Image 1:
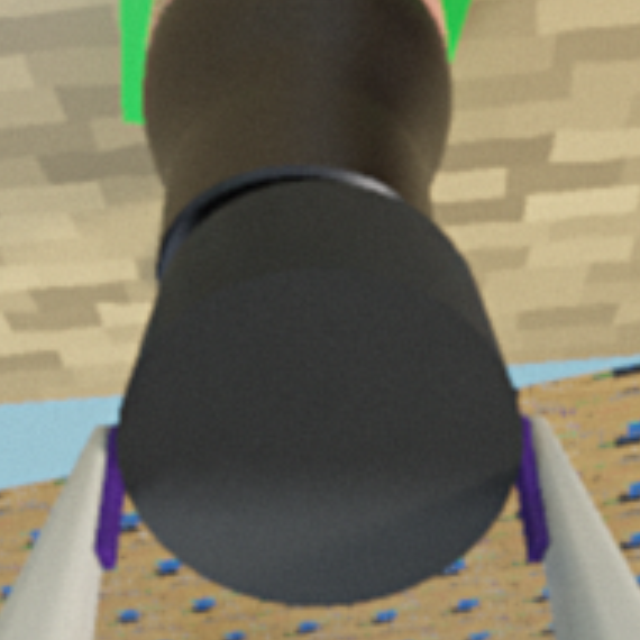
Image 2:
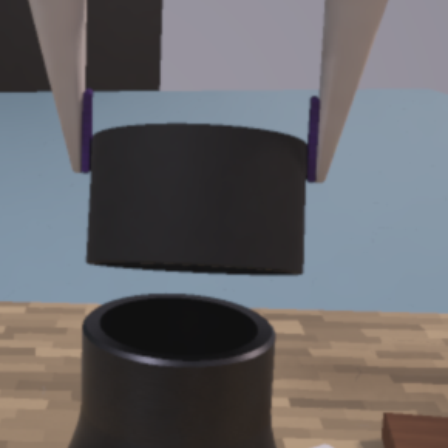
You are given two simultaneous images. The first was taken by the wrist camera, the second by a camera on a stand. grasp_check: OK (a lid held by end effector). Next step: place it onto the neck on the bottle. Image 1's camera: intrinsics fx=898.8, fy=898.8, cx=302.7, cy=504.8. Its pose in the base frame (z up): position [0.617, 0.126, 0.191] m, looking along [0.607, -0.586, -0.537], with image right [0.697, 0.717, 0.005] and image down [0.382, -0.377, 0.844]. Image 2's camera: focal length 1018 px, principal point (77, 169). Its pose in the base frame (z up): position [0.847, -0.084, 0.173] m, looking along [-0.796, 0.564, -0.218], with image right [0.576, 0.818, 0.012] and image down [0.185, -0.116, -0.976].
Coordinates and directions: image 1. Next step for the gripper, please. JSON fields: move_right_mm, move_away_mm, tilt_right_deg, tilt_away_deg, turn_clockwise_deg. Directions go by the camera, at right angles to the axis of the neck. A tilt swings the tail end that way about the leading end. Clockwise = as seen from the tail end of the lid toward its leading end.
{"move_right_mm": -2.8, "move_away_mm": 0.9, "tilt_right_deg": 0, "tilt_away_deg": 20, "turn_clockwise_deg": 0}
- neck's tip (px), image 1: (297, 290)
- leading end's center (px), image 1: (317, 348)
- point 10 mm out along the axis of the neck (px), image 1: (297, 339)
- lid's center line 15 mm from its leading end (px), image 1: (318, 402)
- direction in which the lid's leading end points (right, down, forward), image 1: [0.01, -0.61, 0.79]
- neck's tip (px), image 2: (178, 324)
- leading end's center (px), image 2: (193, 269)
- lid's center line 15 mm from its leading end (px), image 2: (195, 201)
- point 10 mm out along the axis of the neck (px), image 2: (179, 281)
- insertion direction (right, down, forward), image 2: [-0.01, 0.98, 0.22]
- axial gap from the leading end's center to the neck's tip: 12.6 mm
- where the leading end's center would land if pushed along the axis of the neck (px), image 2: (191, 323)
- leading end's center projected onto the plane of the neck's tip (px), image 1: (316, 285)

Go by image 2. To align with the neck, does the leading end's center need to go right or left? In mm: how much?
2.8 mm left

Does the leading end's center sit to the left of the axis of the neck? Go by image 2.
no

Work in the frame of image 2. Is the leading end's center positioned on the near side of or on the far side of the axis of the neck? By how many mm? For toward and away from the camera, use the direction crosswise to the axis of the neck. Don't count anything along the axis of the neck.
0.8 mm to the far side
